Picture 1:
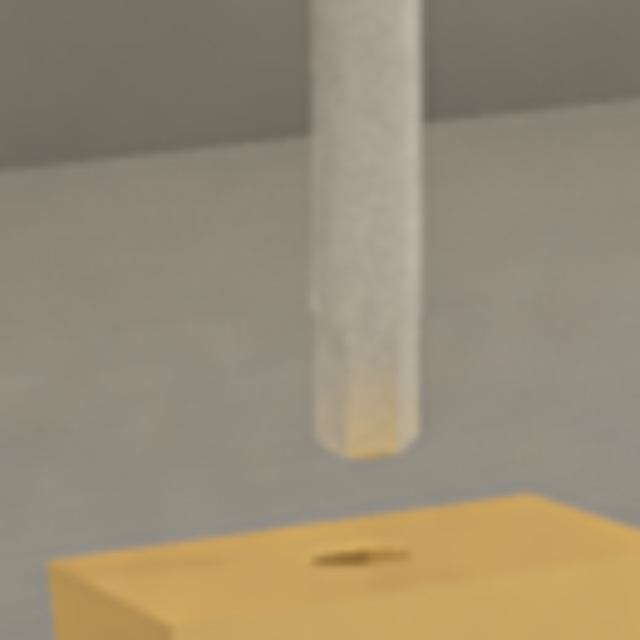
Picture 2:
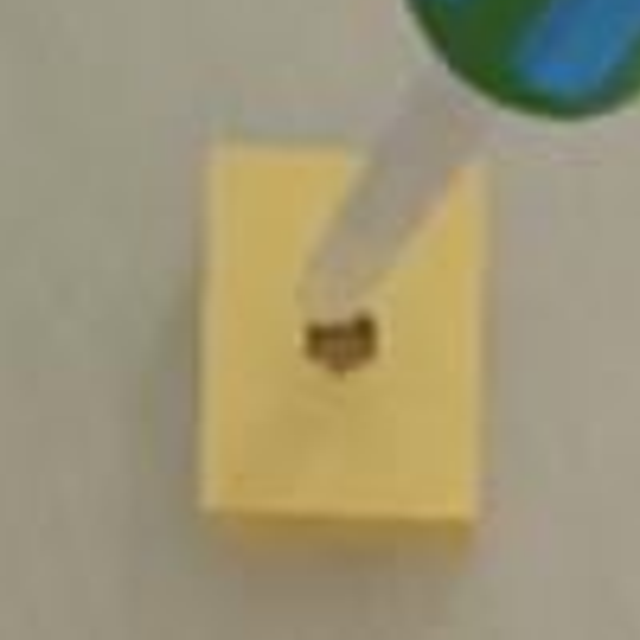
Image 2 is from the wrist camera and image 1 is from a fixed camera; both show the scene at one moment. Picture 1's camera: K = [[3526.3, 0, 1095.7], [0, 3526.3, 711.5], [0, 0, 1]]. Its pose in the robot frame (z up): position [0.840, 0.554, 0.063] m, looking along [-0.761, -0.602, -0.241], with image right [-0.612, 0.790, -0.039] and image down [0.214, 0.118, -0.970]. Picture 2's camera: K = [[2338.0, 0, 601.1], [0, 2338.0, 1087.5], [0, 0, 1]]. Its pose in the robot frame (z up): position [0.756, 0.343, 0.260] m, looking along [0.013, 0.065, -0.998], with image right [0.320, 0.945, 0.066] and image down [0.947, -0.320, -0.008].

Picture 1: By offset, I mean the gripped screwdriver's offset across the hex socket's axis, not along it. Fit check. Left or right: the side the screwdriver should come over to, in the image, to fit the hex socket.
Left

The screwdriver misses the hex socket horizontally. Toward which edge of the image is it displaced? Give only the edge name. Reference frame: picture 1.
right

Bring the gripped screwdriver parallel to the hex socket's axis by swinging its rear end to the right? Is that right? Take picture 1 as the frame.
no

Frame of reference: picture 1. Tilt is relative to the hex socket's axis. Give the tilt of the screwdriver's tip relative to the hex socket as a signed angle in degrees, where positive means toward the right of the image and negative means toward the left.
-4°

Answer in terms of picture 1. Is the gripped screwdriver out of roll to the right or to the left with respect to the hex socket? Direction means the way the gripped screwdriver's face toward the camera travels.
left

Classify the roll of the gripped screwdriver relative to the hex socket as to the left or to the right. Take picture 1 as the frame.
left

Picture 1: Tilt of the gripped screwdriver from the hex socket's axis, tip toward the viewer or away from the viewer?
away

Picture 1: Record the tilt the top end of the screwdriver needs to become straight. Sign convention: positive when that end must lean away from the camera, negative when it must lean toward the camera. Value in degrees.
14°

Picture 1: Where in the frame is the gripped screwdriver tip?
[367, 441]

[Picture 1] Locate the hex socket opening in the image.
[359, 554]

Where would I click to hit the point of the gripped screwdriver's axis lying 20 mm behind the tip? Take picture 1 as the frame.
[366, 176]

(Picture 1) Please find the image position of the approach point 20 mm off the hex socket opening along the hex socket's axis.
[333, 277]

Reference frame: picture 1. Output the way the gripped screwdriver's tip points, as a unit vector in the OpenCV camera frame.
[-0.09, 0.89, 0.45]

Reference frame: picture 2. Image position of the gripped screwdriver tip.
[327, 293]

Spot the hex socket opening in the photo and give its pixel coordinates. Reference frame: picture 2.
[340, 337]

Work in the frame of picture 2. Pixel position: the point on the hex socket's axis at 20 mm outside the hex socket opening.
[331, 268]

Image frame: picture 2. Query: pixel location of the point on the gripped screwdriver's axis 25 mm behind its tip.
[384, 207]

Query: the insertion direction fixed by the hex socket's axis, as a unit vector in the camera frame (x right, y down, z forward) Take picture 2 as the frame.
[-0.07, 0.01, 1.00]

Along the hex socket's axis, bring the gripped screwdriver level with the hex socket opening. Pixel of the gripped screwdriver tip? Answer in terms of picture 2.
[331, 320]

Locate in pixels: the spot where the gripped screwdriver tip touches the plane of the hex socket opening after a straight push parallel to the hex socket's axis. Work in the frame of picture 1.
[377, 549]
